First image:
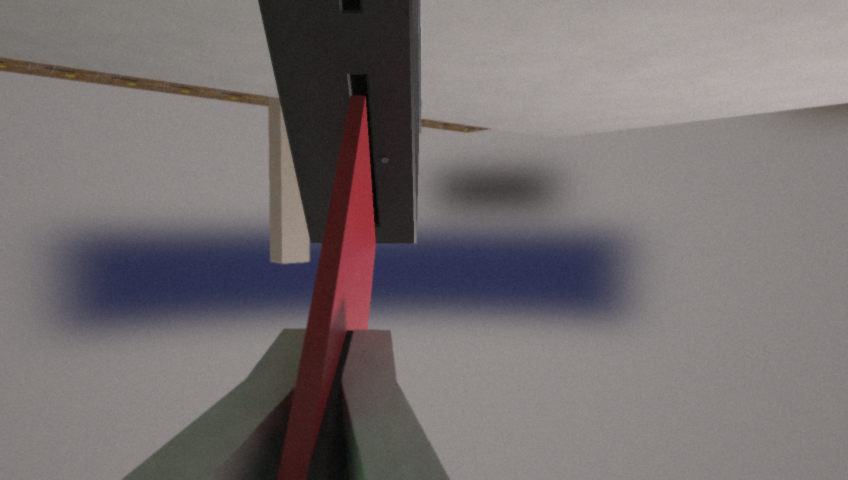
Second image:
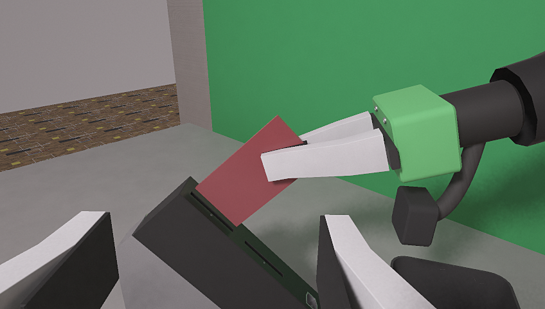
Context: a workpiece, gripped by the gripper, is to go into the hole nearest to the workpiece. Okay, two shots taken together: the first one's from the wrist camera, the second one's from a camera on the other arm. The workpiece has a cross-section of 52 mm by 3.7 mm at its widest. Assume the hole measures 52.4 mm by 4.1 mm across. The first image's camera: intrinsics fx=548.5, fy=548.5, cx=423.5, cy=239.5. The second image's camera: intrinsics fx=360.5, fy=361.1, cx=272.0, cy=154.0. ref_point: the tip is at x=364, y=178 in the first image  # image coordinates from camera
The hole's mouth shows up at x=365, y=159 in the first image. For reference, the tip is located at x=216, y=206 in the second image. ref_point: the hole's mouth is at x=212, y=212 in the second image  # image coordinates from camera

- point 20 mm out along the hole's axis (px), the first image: x=359, y=206
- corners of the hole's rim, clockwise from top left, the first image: x=349, y=75, x=365, y=75, x=378, y=225, x=365, y=225
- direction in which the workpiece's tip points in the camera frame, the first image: [0.01, -0.72, 0.70]
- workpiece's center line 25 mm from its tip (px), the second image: x=235, y=190
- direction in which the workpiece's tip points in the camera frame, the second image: [-0.73, 0.61, 0.31]
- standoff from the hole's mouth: 6.6 mm
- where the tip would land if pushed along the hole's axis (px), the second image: x=211, y=211
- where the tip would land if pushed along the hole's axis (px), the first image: x=366, y=163
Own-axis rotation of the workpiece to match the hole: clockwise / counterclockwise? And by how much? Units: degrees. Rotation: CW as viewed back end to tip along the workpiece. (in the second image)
1° counterclockwise
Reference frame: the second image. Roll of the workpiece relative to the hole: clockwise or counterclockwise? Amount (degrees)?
1° clockwise
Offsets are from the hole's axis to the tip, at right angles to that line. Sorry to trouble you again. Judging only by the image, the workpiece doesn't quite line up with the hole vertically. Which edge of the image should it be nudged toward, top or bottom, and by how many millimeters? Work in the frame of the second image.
Bottom, 1.4 mm
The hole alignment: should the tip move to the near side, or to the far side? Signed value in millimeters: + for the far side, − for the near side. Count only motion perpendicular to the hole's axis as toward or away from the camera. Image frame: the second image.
0.5
